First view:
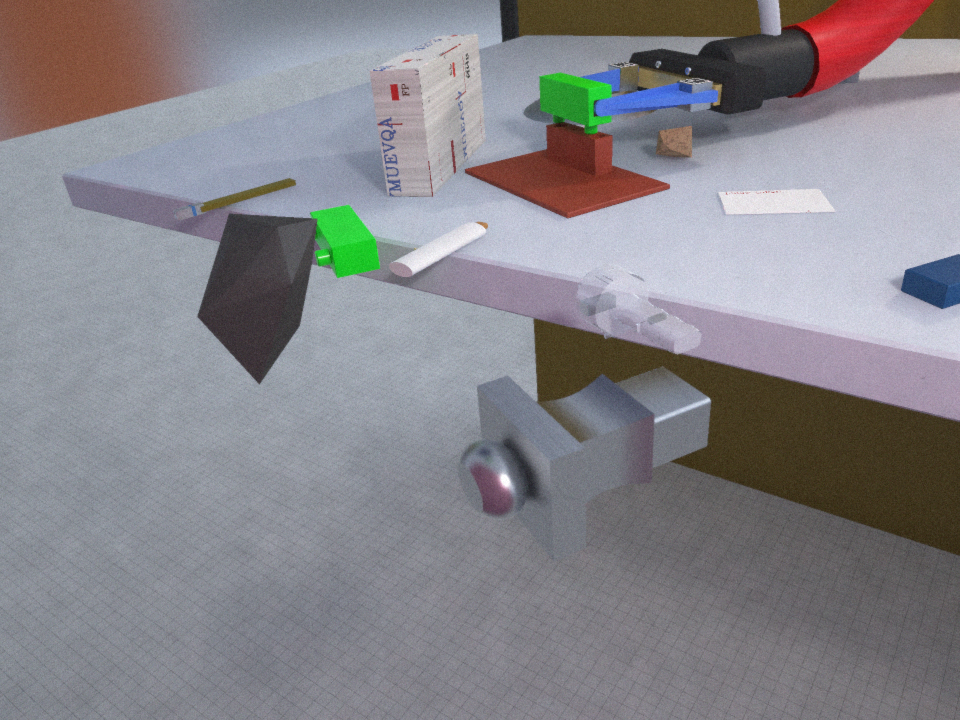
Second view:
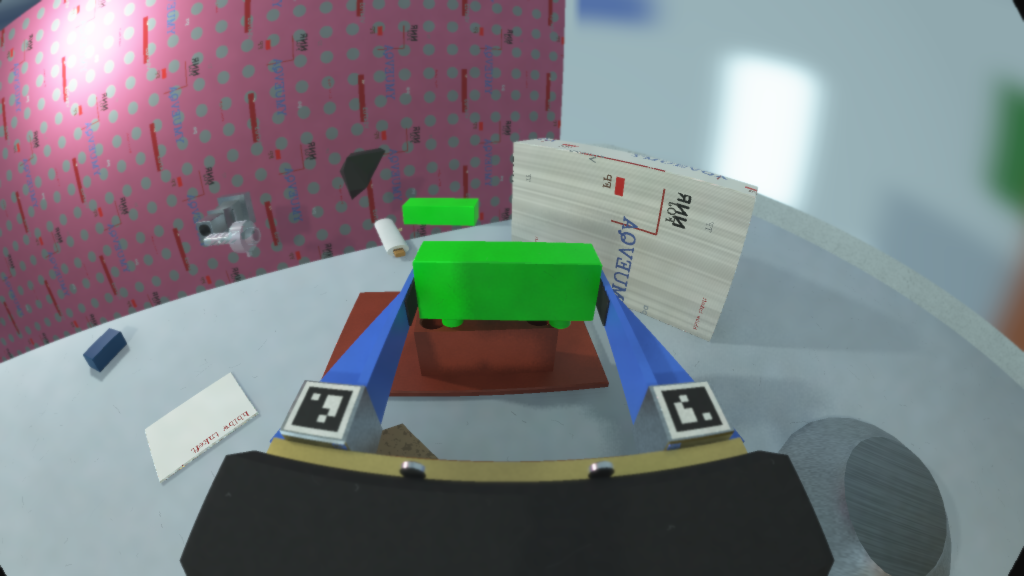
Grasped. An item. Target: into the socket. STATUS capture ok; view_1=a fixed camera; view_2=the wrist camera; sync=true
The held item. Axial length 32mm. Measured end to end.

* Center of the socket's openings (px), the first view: [578, 130]
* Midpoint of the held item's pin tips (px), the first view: [574, 127]
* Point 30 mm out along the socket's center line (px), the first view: [577, 84]
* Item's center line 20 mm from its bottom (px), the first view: [574, 97]
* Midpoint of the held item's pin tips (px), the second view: [506, 322]
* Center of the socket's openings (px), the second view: [485, 319]
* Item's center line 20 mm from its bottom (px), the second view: [507, 279]
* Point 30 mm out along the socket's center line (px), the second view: [484, 252]
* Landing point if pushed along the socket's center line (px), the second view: [506, 323]
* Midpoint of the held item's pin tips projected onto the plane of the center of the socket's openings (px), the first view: [574, 127]
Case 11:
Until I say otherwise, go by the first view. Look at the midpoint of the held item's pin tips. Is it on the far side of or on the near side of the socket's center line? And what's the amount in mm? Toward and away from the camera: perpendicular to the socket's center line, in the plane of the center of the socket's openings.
Far side, 8 mm
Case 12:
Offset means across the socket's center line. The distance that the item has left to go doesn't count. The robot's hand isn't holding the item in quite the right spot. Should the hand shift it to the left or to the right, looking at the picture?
It should shift it to the right.
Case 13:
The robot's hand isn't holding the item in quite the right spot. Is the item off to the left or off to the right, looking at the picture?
It's off to the left.
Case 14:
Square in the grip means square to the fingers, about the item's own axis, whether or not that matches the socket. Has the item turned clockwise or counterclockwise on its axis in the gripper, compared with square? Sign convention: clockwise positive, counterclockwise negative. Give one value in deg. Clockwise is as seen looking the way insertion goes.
0
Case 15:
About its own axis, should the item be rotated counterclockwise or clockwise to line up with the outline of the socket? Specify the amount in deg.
Counterclockwise, 5°
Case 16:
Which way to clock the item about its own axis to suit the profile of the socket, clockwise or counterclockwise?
Counterclockwise
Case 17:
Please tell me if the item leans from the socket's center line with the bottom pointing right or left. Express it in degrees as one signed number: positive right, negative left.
0
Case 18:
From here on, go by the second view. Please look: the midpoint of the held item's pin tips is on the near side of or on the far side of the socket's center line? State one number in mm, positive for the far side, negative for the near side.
-2
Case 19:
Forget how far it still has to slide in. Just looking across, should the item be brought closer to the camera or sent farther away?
farther away
